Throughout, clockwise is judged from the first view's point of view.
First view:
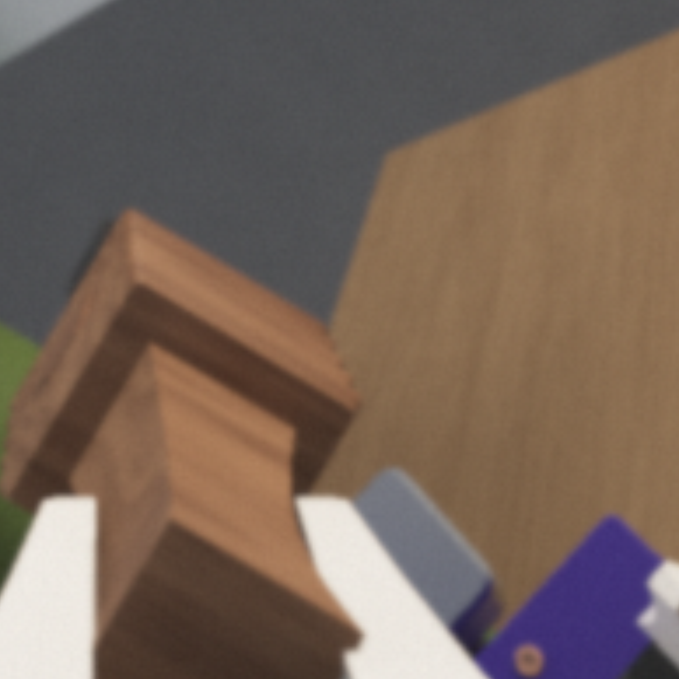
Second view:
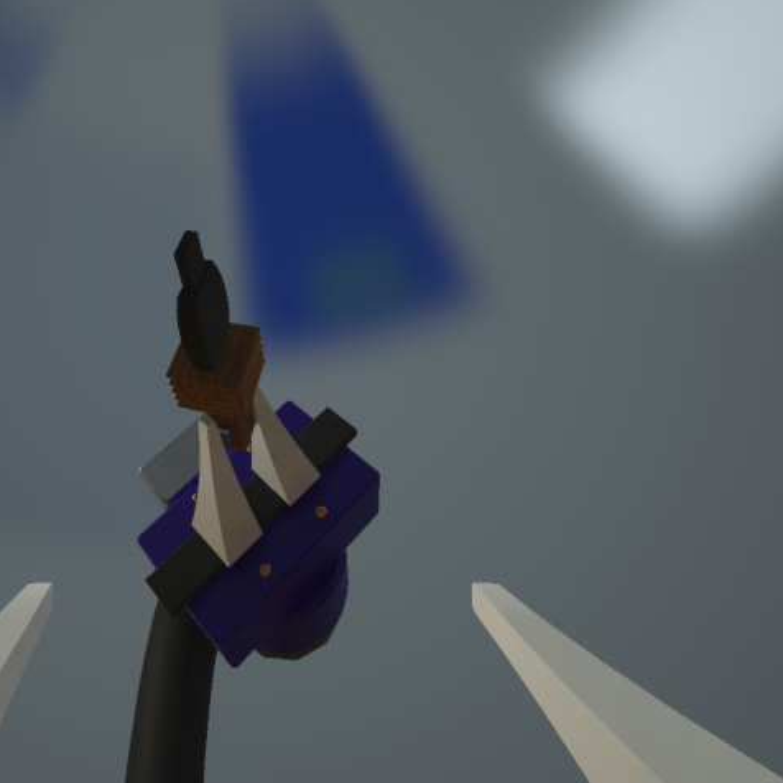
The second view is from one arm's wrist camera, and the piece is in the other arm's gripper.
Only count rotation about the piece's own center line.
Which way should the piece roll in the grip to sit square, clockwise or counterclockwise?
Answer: Counterclockwise
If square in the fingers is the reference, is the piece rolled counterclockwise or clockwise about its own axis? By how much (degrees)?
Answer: Clockwise, 31 deg
